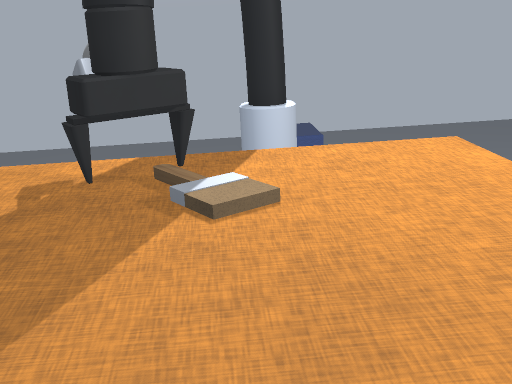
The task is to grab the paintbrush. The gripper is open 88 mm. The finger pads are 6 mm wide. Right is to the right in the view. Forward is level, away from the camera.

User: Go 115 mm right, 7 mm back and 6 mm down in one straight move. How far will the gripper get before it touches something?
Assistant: About 91 mm
